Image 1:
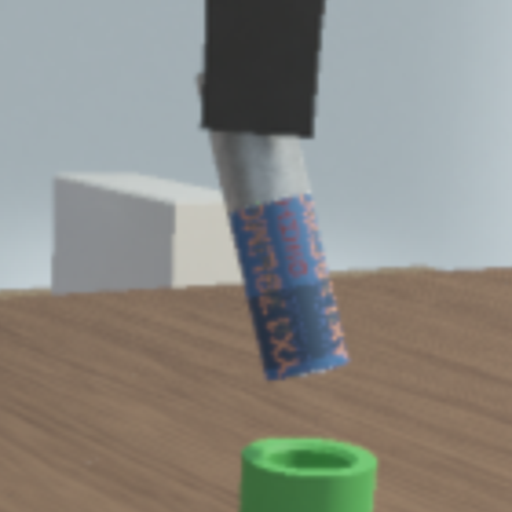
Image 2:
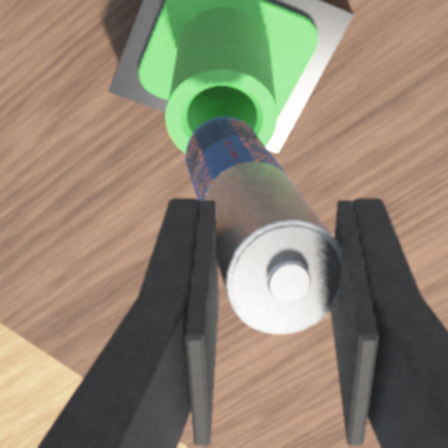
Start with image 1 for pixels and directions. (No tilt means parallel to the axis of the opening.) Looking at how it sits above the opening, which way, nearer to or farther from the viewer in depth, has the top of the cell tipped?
Away from the viewer
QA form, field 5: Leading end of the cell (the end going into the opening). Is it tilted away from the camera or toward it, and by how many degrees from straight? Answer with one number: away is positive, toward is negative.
-10°
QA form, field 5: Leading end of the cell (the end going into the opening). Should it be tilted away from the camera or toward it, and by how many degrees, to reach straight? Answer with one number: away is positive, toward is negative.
10°
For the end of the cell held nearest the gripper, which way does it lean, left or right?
left
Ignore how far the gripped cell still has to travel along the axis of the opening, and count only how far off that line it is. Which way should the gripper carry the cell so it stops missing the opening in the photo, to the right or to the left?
It should carry it to the right.
